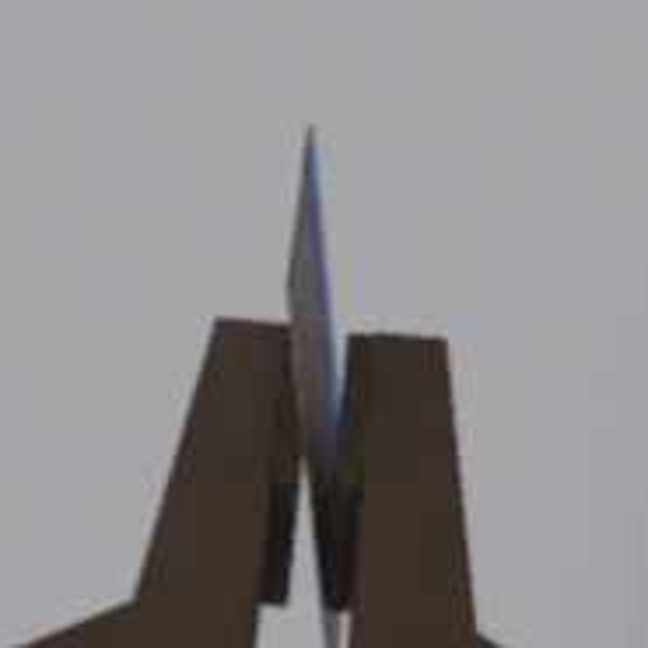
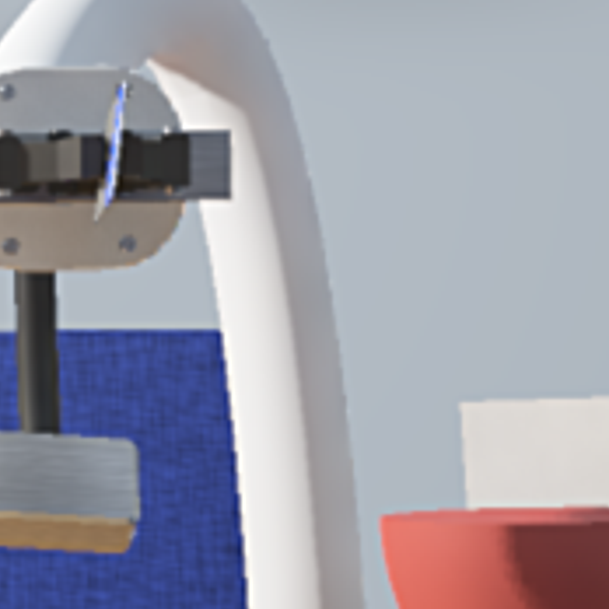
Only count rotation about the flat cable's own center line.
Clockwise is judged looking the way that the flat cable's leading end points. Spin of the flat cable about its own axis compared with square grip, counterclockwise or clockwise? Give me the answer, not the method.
counterclockwise
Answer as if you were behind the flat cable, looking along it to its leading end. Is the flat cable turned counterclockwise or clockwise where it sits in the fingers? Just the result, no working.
counterclockwise
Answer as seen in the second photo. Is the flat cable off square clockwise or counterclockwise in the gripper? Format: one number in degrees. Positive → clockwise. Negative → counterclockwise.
10
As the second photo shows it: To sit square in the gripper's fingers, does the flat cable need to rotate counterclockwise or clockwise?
counterclockwise
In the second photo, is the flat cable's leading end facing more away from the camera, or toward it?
toward
